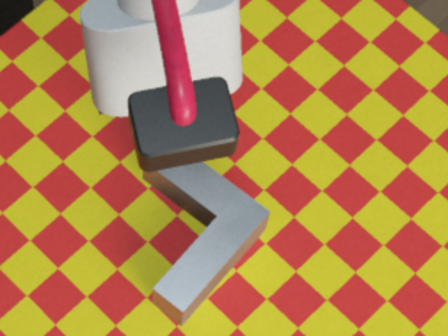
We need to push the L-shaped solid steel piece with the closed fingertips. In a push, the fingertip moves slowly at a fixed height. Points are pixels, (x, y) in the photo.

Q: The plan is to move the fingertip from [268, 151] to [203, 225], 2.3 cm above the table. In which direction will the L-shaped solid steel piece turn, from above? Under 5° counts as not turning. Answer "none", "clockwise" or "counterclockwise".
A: none
